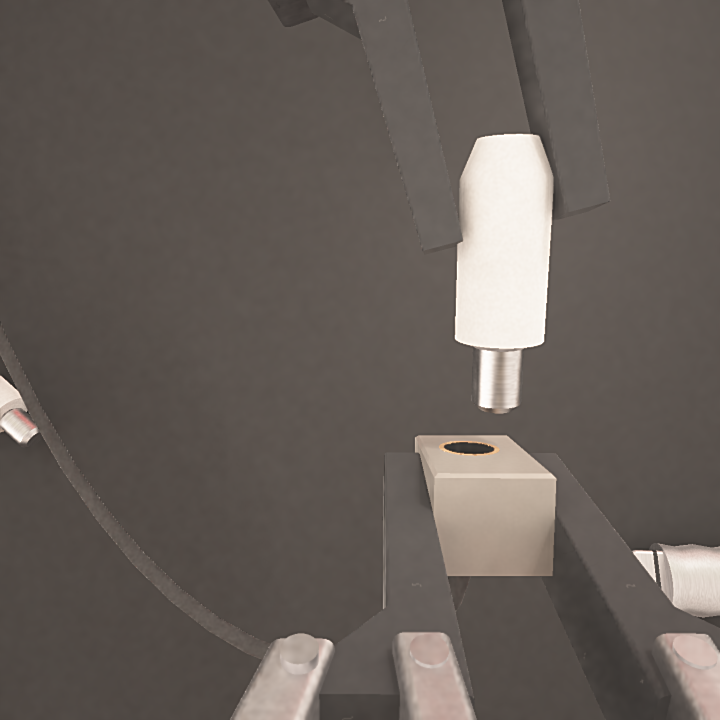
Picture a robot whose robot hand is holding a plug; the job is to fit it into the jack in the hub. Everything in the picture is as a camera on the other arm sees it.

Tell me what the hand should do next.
Swing the plug's back end 8° further from the camera, pivoting on its tip. Shift the plug 5.0 mm to the left and 1.3 mm nearer to the camera. Then slide it straight in.
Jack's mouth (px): (468, 448)
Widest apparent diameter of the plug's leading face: 35 px
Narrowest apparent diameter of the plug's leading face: 11 px
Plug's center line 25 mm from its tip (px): (501, 281)
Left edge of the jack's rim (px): (443, 446)
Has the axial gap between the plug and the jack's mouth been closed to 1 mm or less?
No
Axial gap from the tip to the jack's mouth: 8.1 mm
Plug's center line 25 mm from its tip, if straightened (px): (499, 281)
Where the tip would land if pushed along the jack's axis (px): (494, 448)
